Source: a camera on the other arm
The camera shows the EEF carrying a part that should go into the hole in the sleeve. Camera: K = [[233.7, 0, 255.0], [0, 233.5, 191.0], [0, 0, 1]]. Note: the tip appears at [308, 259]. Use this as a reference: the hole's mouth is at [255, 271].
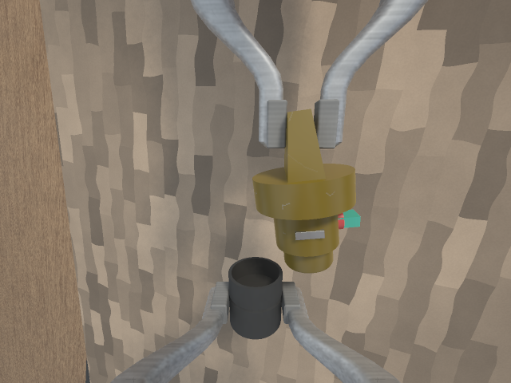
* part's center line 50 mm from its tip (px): [297, 124]
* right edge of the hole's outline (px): [279, 273]
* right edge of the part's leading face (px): [331, 258]
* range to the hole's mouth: 10.0 cm
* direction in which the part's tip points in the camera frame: [0.13, 0.96, 0.24]
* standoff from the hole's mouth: 0.0077 m
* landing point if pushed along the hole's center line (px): [307, 277]
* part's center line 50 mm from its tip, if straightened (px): [317, 123]
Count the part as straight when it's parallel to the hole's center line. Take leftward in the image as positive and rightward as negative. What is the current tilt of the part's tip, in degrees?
-7.3°
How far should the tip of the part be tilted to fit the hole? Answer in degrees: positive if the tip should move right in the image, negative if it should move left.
-7.3°
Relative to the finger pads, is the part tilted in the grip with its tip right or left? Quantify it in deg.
right, 7.3 deg
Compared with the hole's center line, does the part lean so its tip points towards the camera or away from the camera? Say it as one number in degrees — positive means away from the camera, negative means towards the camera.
-0.2
